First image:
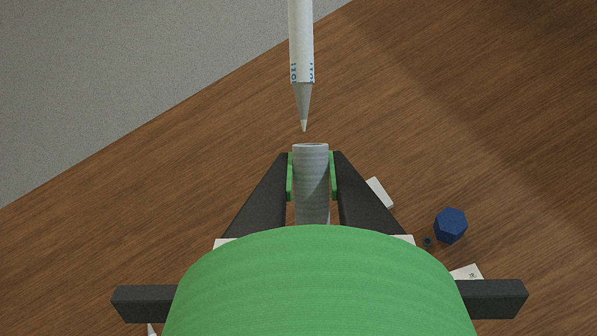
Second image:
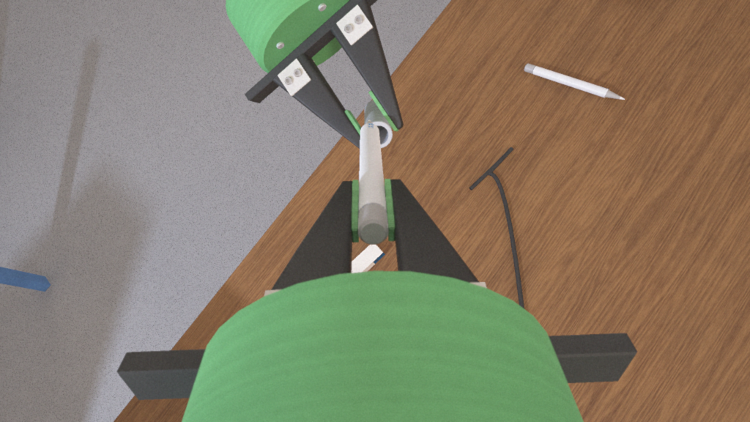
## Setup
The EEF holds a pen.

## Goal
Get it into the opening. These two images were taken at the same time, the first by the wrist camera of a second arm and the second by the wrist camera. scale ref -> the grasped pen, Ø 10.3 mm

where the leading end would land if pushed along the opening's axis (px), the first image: (304, 146)
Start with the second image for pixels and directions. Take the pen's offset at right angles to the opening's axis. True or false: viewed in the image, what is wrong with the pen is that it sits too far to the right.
False
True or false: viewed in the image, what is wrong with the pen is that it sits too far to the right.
False
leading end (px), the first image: (304, 131)
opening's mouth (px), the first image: (310, 144)
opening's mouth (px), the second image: (378, 135)
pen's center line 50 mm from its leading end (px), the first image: (300, 10)
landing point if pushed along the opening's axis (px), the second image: (369, 117)
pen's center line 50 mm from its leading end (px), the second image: (370, 152)
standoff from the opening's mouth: 6.6 mm
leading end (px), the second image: (369, 120)
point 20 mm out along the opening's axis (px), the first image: (308, 101)
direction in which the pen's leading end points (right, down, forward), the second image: [-0.02, -0.50, 0.87]
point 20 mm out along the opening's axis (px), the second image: (379, 147)
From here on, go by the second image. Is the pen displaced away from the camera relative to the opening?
No
